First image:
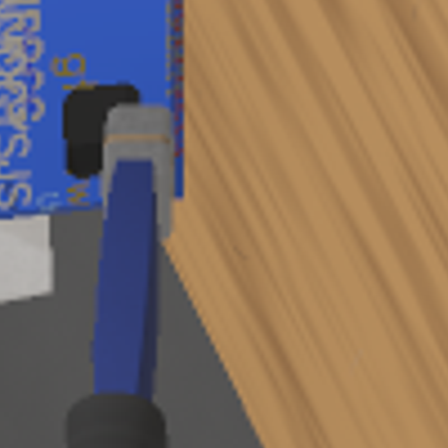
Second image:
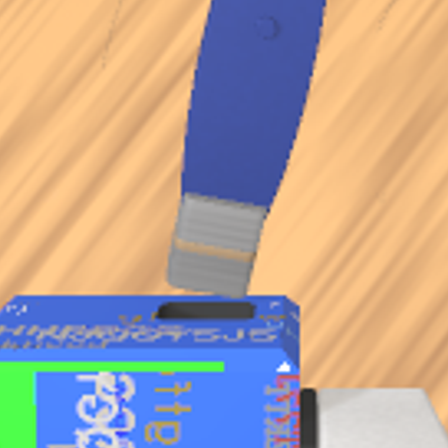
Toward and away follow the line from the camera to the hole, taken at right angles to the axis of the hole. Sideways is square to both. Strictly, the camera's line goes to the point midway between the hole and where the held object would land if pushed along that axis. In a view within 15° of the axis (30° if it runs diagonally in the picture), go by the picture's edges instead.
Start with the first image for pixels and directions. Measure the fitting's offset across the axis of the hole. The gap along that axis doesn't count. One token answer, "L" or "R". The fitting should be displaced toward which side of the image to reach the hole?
L
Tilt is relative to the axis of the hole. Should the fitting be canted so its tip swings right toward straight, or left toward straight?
Left
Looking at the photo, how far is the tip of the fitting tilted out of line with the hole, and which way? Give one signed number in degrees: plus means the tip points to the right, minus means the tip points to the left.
19°
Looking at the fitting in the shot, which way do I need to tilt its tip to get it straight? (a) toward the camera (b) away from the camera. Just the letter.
b
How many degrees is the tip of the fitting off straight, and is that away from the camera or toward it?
6°, toward the camera
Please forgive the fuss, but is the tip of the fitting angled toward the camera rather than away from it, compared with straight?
Yes
